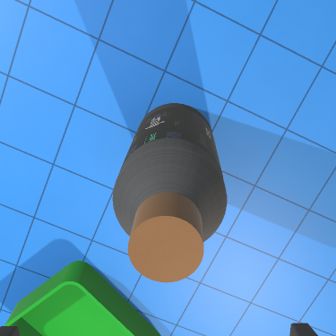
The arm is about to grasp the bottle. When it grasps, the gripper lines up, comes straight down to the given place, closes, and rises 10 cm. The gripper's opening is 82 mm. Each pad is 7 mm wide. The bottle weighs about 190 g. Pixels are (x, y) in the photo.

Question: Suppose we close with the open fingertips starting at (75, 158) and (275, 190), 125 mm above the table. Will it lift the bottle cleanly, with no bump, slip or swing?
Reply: No.
